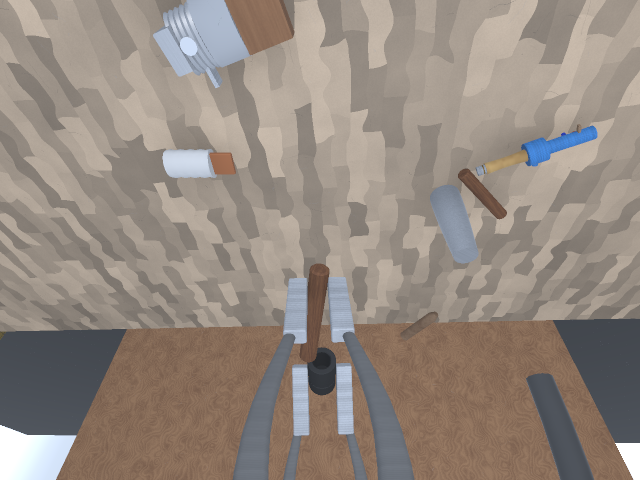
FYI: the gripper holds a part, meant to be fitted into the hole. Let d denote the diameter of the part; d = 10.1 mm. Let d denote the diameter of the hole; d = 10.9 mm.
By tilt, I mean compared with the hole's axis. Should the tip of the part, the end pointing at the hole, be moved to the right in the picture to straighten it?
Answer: Yes
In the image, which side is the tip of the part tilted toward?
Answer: Left
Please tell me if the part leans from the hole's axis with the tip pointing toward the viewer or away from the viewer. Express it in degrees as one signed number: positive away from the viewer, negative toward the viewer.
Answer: -10
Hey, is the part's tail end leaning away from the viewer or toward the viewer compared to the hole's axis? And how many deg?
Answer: Away, 10 degrees
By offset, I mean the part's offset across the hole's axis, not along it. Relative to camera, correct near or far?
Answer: Near
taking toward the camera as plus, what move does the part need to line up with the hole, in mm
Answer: +2.2 mm
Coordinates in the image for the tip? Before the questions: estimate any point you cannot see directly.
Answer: (307, 356)
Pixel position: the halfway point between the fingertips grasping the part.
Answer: (317, 283)
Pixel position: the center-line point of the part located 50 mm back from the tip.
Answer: (316, 292)
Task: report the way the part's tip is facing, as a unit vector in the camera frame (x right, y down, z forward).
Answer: [-0.11, 0.85, 0.51]
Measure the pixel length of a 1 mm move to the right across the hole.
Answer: 1.7
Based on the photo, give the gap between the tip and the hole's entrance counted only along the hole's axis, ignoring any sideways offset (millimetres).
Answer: 1.0 mm
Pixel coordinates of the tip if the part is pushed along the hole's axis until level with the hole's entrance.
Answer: (307, 357)
